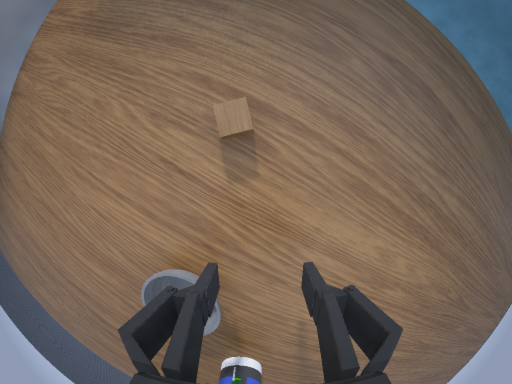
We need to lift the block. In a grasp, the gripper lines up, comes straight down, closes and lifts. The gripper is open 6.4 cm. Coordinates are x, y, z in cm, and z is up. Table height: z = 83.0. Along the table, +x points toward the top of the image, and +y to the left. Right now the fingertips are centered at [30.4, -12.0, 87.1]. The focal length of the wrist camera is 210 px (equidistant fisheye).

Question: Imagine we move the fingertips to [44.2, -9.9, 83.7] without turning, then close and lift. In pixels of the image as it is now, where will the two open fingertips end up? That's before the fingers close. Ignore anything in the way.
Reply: [198, 101] and [274, 98]

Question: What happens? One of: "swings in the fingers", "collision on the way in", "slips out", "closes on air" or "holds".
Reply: holds
